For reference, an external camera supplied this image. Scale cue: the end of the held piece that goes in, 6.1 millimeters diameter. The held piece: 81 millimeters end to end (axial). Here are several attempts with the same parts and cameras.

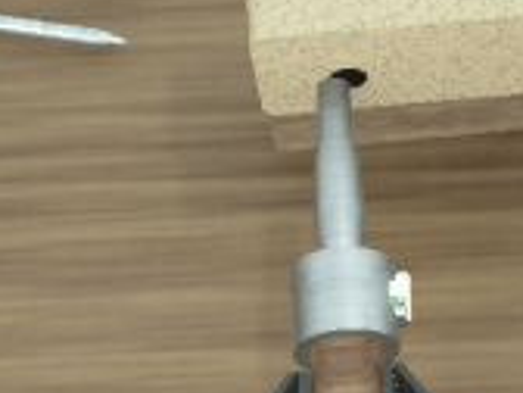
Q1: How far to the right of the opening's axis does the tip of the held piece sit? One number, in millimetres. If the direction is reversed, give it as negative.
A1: -2.7
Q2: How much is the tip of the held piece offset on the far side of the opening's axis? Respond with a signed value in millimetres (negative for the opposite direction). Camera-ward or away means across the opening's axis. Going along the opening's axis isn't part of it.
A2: -0.1
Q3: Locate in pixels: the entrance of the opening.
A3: (348, 78)
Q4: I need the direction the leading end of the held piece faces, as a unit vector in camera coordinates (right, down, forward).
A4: [-0.10, -0.83, 0.55]

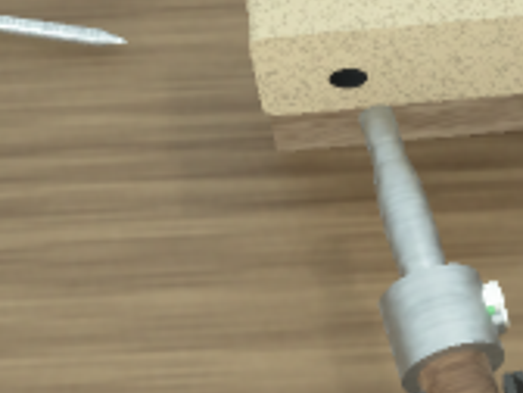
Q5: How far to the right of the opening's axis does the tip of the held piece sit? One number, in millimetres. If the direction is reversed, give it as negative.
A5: +4.4
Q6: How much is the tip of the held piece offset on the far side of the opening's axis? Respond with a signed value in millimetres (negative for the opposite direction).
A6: +1.4
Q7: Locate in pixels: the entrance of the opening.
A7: (348, 78)
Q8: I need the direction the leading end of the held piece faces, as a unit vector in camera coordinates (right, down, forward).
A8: [-0.30, -0.79, 0.53]

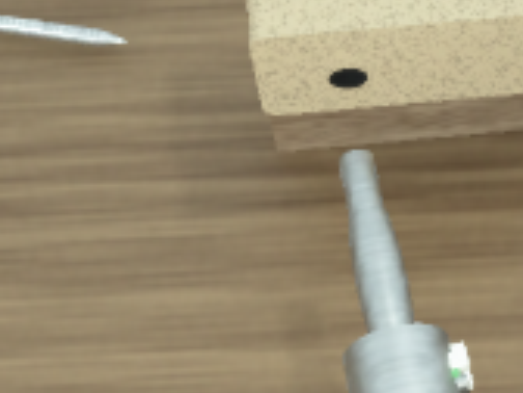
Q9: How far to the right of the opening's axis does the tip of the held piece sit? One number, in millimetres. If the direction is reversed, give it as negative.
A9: +0.5
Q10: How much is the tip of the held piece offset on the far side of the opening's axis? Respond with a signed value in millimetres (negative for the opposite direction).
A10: -3.6
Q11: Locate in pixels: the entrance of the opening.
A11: (348, 78)
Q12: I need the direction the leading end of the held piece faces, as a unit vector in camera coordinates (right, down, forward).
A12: [-0.24, -0.82, 0.52]

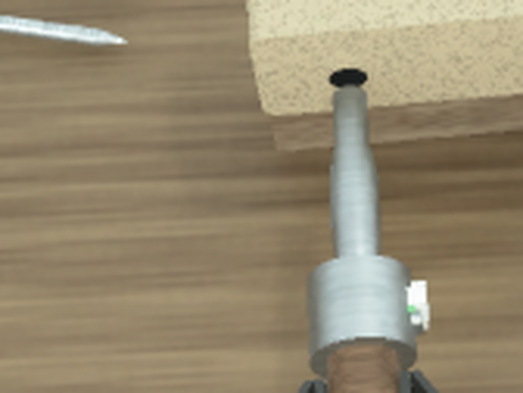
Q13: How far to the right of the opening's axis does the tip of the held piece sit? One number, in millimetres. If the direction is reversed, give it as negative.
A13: 0.0
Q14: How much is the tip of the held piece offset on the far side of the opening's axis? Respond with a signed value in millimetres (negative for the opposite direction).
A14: 0.0
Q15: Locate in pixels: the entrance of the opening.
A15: (348, 78)
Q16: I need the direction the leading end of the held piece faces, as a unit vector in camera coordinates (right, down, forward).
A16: [-0.10, -0.82, 0.56]

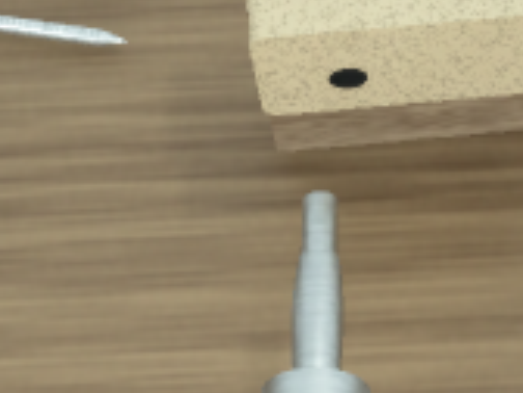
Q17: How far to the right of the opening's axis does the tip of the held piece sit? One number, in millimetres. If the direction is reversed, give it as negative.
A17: -5.9
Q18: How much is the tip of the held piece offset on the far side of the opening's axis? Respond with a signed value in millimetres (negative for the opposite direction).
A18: +0.4
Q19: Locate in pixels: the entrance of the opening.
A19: (348, 78)
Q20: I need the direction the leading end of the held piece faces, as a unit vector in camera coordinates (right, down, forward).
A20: [-0.04, -0.81, 0.58]

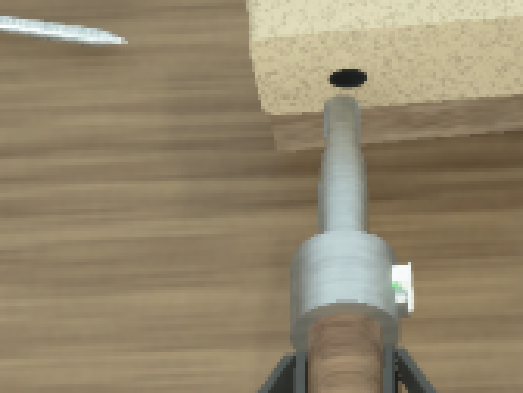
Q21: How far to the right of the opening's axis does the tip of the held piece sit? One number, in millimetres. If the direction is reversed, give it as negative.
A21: -1.4
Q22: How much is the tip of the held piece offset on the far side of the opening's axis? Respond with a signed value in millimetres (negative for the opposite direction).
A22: +0.1
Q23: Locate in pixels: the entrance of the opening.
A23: (348, 78)
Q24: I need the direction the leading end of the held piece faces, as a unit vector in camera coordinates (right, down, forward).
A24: [-0.09, -0.68, 0.73]

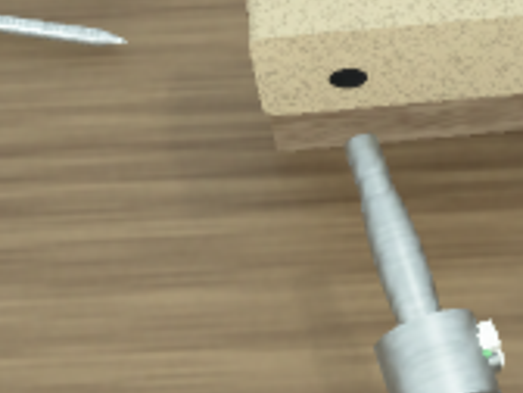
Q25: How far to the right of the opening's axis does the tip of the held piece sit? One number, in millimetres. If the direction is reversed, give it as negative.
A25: +1.4
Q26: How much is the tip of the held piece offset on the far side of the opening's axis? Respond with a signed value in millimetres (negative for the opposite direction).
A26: -0.1
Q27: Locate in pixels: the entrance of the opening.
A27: (348, 78)
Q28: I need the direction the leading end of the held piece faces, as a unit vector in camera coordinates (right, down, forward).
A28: [-0.34, -0.86, 0.39]

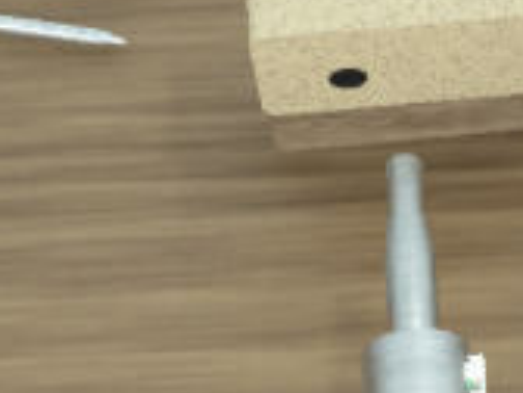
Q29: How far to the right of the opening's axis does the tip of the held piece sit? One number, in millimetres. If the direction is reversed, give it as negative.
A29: +8.7
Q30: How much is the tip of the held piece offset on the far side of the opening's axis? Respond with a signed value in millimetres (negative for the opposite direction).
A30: 0.0
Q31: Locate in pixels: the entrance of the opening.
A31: (348, 78)
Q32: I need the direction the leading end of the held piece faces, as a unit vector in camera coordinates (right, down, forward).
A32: [-0.10, -0.82, 0.56]
